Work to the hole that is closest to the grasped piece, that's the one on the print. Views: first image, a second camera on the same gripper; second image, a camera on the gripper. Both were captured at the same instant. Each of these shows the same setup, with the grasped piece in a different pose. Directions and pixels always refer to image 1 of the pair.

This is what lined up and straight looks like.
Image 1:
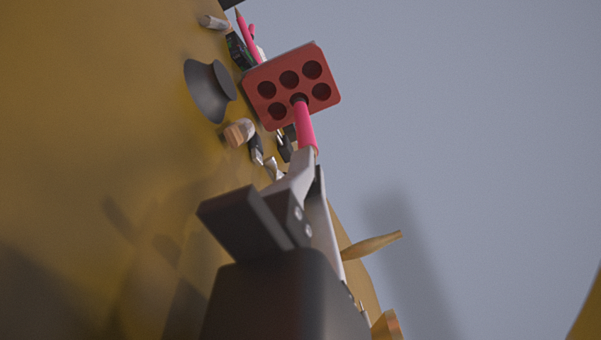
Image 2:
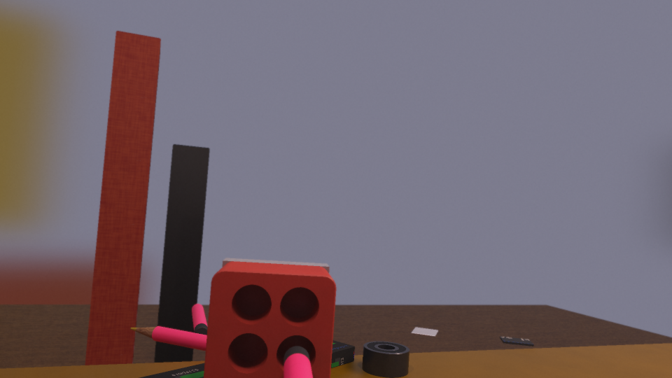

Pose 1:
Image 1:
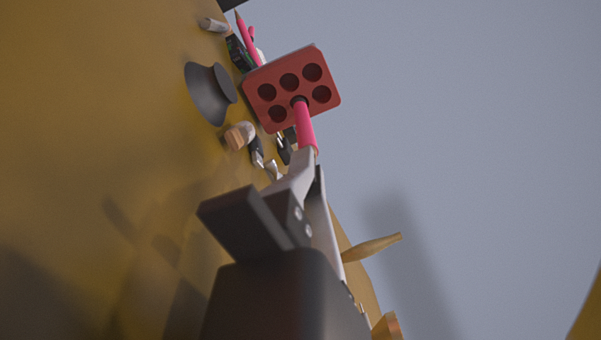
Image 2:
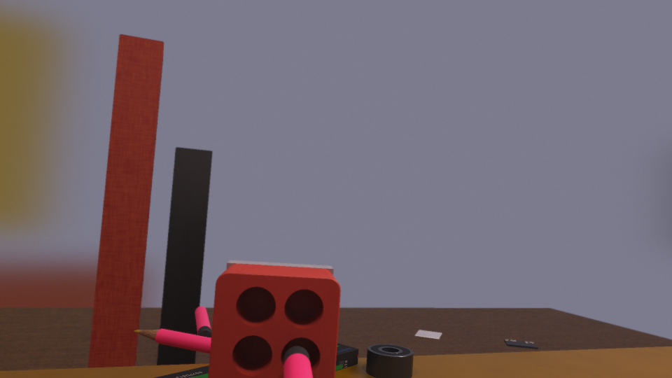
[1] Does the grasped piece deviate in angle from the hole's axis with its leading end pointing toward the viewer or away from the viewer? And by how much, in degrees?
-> 0°
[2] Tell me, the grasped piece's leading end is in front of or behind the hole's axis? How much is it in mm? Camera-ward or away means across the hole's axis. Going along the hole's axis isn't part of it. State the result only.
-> In front, 3 mm
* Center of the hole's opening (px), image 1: x=299, y=104
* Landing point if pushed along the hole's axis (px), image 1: x=299, y=102
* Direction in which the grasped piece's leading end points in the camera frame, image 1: [-0.07, -0.49, 0.87]

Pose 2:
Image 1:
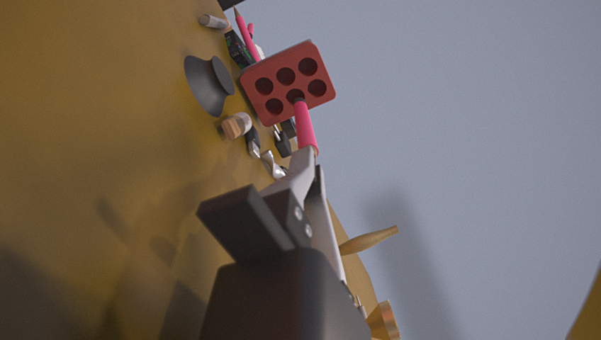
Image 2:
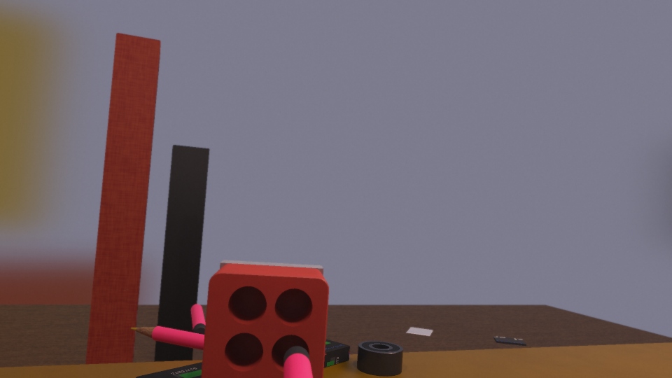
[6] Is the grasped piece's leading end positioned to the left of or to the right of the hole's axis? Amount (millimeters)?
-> Right, 3 mm
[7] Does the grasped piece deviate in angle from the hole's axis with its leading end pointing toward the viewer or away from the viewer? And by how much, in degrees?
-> 0°
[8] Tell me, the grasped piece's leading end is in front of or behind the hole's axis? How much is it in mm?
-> Behind, 2 mm
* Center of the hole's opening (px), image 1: x=295, y=97
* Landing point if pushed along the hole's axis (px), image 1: x=298, y=98
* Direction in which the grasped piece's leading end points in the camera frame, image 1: [-0.07, -0.49, 0.87]
